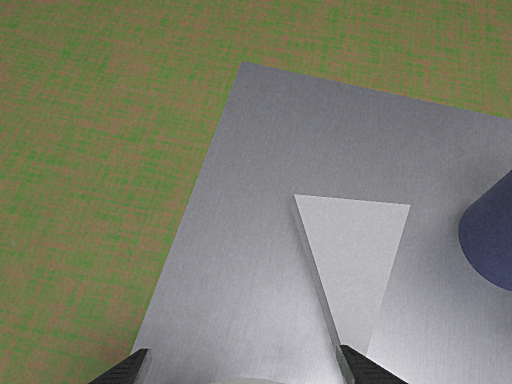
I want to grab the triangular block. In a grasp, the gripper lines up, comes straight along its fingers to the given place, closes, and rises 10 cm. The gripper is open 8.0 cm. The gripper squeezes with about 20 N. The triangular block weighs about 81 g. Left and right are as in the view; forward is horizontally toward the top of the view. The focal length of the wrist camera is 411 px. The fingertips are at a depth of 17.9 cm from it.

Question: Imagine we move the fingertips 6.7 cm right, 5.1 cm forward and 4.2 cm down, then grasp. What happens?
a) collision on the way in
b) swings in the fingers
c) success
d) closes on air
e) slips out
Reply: d

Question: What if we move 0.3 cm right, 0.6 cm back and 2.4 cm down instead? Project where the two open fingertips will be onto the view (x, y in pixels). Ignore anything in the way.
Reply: (166, 374) and (333, 371)

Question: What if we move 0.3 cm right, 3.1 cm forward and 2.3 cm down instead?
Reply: (173, 294) and (327, 292)
